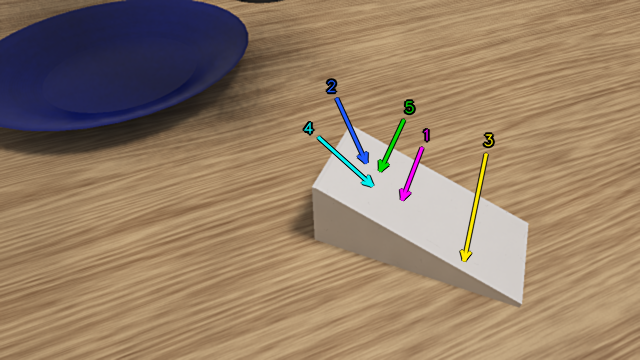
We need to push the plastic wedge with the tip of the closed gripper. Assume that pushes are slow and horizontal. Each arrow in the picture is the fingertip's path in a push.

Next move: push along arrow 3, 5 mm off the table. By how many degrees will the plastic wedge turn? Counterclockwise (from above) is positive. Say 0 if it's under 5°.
-44
